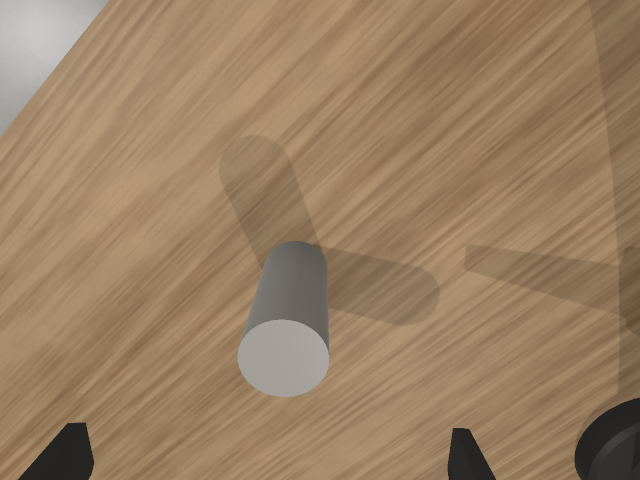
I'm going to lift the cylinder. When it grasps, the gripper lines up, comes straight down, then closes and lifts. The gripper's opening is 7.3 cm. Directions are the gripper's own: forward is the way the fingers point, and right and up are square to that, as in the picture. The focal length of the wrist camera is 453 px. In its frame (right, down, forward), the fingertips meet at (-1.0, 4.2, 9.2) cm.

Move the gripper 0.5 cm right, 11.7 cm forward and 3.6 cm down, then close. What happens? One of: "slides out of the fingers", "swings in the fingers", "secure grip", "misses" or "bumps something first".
secure grip
